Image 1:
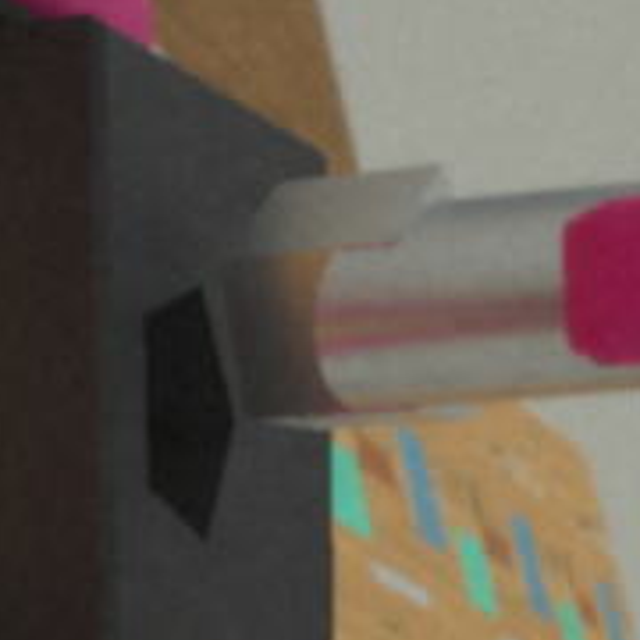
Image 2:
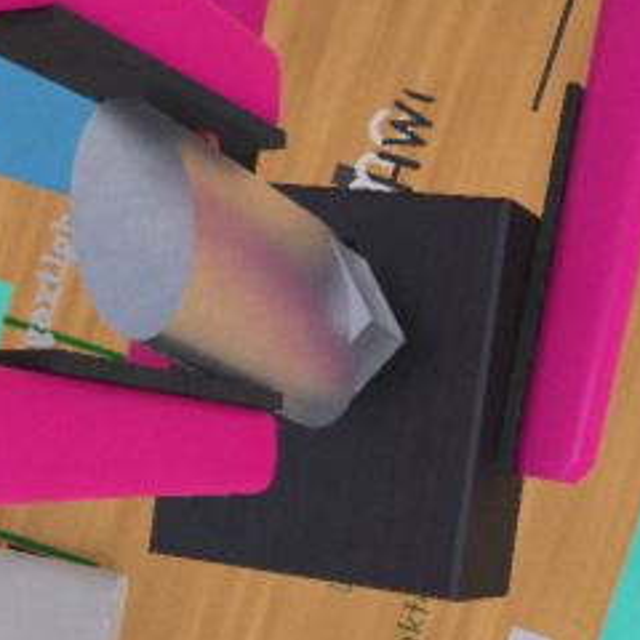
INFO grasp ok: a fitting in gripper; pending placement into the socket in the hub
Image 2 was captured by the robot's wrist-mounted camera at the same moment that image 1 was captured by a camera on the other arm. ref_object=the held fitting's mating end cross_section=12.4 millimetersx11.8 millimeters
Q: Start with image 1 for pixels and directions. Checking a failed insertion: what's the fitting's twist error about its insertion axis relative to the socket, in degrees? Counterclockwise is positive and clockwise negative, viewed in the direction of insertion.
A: 18°
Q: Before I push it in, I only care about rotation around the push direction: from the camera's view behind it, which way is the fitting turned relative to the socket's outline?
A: Counterclockwise
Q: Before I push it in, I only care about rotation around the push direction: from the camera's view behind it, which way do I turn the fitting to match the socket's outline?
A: Clockwise
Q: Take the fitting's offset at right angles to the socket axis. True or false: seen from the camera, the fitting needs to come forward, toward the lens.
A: True
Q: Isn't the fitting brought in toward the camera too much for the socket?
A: No
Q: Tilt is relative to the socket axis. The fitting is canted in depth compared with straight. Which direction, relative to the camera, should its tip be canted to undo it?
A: Toward the camera
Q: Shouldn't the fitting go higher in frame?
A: No
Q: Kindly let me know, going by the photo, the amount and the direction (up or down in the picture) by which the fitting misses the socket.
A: Up, 4.2 mm
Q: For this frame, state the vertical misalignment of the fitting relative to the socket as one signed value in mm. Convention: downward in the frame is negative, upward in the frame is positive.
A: +4.2 mm
